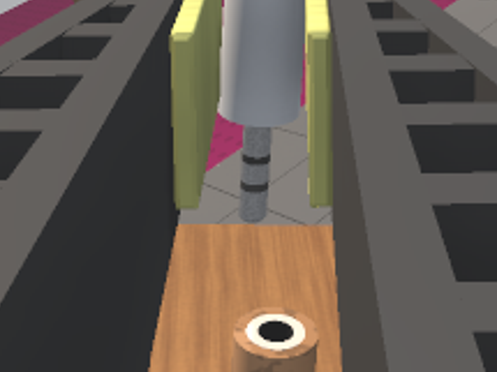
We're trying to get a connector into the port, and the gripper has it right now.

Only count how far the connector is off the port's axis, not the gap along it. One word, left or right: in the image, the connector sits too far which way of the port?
left

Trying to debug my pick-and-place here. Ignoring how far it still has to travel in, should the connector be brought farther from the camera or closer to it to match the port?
Closer

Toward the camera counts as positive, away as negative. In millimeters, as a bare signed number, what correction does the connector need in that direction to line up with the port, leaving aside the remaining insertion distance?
15.1

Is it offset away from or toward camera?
Away
